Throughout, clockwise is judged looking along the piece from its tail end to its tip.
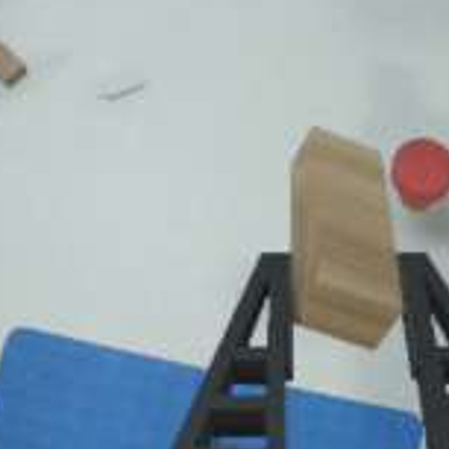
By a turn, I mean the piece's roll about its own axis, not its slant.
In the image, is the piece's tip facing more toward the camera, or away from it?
Away

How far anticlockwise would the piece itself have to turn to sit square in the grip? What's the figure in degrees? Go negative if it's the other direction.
24.7
